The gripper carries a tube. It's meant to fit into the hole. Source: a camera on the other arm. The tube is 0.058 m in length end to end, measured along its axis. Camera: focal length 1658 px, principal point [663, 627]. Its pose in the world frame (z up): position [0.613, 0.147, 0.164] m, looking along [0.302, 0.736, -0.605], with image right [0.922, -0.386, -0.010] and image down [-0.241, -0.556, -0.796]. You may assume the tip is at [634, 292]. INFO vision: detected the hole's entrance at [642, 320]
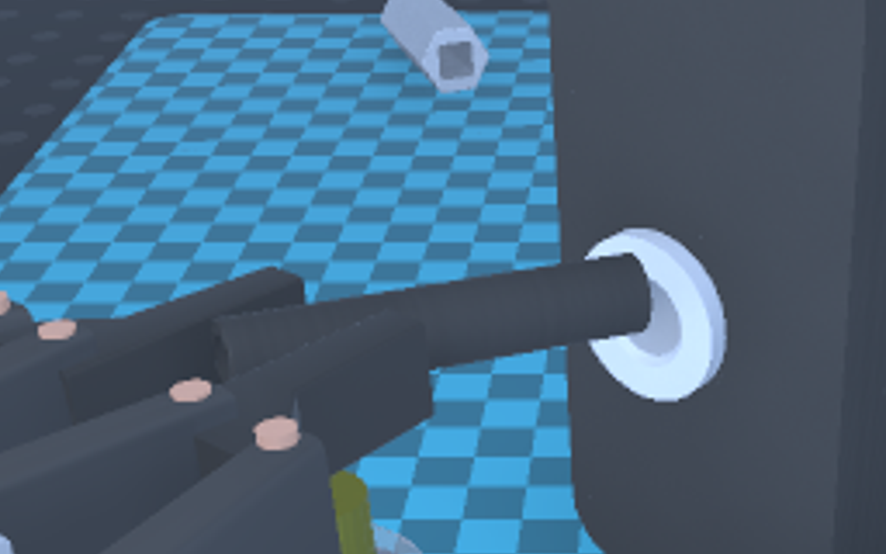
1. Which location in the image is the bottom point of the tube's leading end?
[643, 331]

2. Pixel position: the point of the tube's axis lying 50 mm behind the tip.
[282, 352]

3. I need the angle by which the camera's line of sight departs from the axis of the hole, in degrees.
47°

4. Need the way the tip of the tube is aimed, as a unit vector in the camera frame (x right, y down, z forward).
[0.90, -0.23, 0.38]

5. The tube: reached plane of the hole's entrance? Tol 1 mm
no

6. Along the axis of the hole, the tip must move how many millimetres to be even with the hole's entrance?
8.4 mm

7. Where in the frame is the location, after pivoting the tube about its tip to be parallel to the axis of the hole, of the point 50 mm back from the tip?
[372, 438]

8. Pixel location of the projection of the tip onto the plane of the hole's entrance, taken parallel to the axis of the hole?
[671, 272]

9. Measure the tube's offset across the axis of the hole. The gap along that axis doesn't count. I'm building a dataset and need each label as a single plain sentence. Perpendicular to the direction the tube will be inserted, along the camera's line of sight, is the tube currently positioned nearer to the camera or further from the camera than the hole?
It is positioned nearer to the camera.

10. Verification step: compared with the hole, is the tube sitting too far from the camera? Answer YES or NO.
NO

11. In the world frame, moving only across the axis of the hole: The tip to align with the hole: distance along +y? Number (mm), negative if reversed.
4.8

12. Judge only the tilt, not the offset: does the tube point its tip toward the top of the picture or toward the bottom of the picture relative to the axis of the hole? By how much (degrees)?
down, 18°

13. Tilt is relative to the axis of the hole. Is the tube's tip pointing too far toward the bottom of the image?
Yes

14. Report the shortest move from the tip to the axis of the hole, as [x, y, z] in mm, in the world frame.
[-2.6, 4.8, -9.3]

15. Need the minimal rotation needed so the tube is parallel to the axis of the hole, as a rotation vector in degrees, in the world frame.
[2, -3, 25]

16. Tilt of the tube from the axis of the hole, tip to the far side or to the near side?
near side

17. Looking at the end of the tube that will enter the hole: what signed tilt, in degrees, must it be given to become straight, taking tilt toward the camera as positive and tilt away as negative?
-18°
